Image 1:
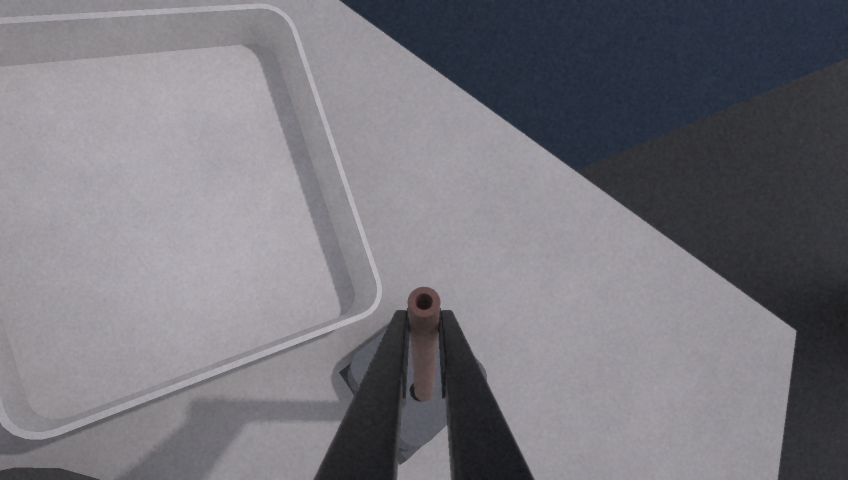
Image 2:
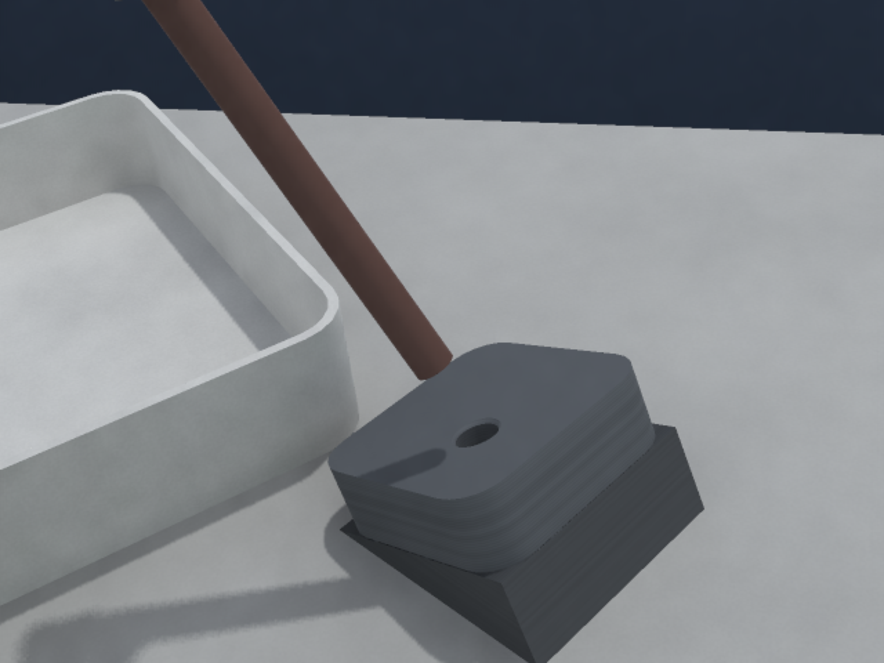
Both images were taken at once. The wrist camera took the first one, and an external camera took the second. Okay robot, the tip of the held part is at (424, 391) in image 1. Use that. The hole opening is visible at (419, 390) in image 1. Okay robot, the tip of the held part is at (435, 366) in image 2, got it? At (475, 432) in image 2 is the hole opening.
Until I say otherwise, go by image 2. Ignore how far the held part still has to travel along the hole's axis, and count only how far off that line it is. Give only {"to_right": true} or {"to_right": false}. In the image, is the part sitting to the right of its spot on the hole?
{"to_right": false}
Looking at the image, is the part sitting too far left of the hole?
Yes
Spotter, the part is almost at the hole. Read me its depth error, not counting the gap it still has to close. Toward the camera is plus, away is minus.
+4 mm
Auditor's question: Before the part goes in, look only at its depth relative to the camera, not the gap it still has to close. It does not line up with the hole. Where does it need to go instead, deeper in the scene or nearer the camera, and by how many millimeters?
Deeper in the scene, 4 mm
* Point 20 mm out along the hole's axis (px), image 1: (428, 381)
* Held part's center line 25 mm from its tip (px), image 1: (424, 379)
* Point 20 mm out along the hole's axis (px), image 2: (442, 350)
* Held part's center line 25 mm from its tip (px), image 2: (364, 268)
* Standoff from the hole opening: 19 mm
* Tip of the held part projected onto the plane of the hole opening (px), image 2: (467, 445)
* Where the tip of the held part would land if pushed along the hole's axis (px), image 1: (415, 399)
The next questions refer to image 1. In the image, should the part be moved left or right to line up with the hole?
Right
